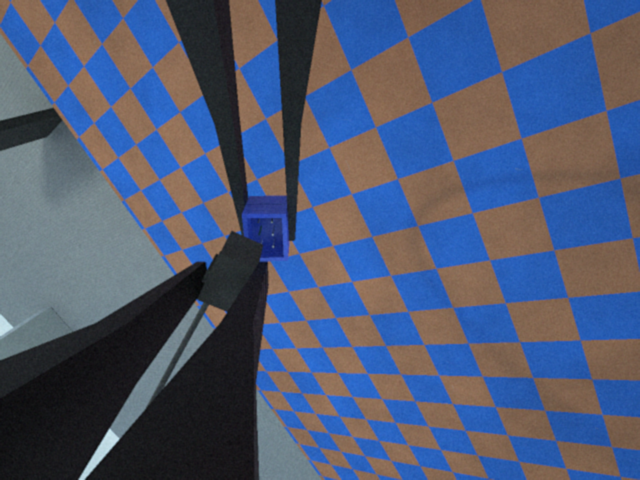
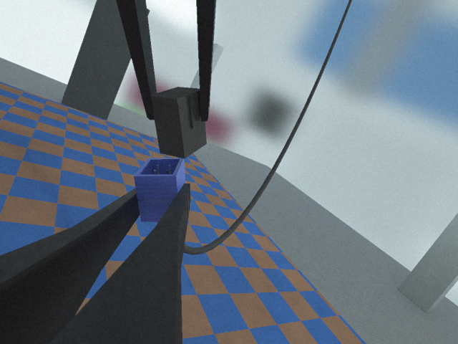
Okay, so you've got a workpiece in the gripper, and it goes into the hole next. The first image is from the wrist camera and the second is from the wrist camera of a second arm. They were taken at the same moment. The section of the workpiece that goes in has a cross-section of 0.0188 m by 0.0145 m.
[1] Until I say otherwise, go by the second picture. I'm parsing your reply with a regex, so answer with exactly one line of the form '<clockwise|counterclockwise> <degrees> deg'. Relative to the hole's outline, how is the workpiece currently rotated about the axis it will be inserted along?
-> clockwise 28 deg

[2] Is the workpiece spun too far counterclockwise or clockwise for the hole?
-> Clockwise

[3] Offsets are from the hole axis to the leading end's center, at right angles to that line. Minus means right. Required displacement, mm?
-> 11.9 mm

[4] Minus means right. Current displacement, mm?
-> -11.9 mm

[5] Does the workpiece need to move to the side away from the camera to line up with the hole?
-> No

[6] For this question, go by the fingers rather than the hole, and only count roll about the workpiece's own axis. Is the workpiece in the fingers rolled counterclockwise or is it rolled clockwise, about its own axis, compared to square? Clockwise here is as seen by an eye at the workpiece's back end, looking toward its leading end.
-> clockwise

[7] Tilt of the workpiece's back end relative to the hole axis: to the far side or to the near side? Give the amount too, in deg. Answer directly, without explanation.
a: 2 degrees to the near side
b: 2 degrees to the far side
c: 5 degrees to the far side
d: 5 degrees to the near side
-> d

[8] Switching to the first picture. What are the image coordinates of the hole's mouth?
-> (265, 238)

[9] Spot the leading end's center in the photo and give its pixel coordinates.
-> (238, 255)

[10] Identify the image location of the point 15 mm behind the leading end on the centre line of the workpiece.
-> (233, 270)

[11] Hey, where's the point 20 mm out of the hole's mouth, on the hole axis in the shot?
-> (260, 260)

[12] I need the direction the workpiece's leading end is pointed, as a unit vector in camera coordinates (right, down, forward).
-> [-0.07, -0.34, 0.94]

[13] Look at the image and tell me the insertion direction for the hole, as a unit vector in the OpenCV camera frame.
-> [-0.04, -0.44, 0.90]

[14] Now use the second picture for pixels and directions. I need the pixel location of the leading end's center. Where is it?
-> (184, 148)

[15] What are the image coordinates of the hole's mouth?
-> (161, 166)

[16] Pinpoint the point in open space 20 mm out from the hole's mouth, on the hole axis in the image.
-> (156, 125)

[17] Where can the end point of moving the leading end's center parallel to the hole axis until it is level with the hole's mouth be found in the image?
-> (185, 162)

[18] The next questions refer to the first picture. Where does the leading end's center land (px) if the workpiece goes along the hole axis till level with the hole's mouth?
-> (241, 248)
